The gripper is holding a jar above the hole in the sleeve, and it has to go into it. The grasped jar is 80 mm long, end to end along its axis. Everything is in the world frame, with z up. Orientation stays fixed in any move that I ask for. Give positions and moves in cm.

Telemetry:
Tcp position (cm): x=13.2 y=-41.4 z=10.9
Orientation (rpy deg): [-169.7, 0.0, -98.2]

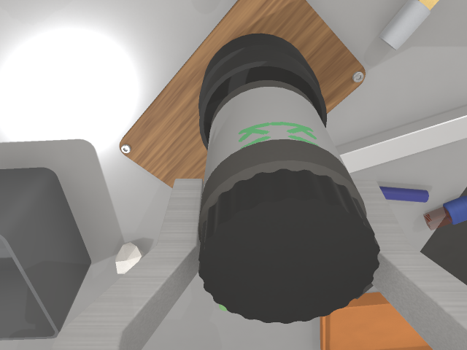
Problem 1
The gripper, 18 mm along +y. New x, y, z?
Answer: x=13.2 y=-39.6 z=10.9
